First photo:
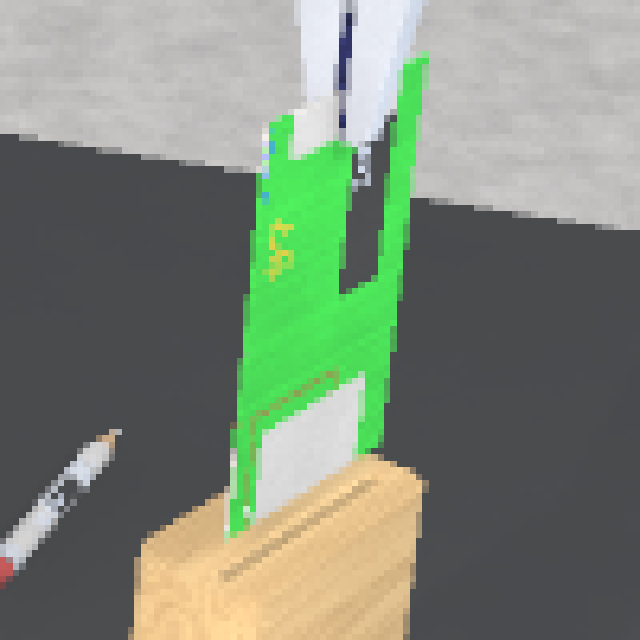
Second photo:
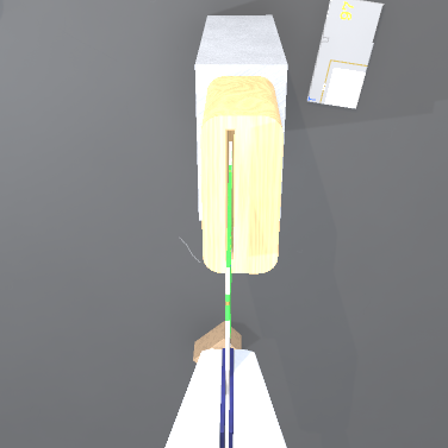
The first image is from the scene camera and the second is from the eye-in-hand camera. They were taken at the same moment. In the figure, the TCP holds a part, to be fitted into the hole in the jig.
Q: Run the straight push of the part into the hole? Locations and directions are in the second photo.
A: Yes. It's lined up and straight, so guide it straight in.
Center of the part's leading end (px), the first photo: x=304, y=490
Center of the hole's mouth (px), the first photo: x=301, y=524
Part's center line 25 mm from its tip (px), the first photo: x=317, y=377
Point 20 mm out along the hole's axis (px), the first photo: x=311, y=435
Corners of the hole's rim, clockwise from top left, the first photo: x=214, y=574, x=372, y=472, x=383, y=477, x=226, y=579
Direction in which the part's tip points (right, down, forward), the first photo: [-0.10, 0.89, 0.44]
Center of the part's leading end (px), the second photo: x=230, y=209
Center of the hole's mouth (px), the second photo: x=230, y=199
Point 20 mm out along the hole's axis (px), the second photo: x=229, y=226
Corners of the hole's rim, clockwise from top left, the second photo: x=226, y=130, x=234, y=130, x=233, y=260, x=226, y=260
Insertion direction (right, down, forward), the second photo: [0.04, -0.44, 0.89]
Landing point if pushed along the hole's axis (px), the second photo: x=230, y=199
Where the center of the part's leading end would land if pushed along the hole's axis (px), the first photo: x=301, y=523
